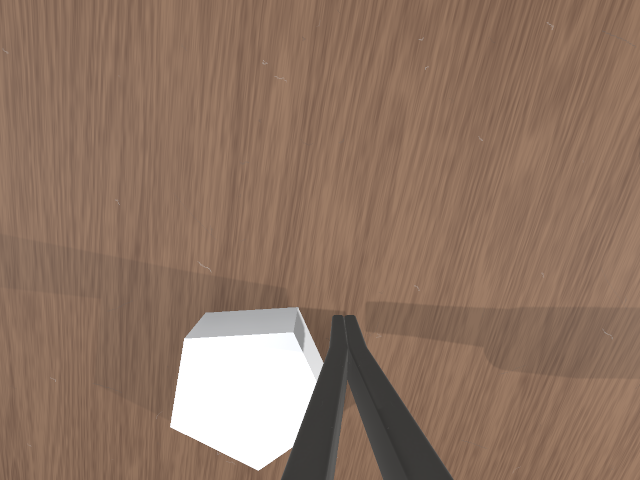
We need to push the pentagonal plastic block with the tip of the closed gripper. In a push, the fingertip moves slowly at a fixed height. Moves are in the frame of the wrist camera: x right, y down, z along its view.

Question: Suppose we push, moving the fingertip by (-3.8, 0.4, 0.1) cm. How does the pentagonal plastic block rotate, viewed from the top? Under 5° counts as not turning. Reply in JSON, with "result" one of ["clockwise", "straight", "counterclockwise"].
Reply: {"result": "counterclockwise"}
